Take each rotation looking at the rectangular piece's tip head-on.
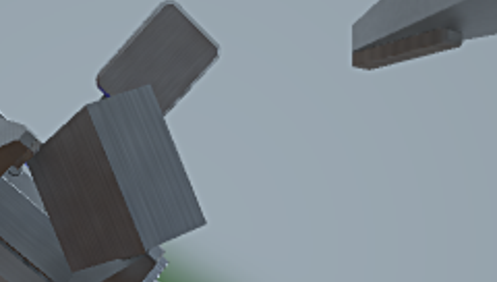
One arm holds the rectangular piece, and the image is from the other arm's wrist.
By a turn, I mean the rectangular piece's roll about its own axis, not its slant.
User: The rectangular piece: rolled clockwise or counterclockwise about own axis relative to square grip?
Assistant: clockwise
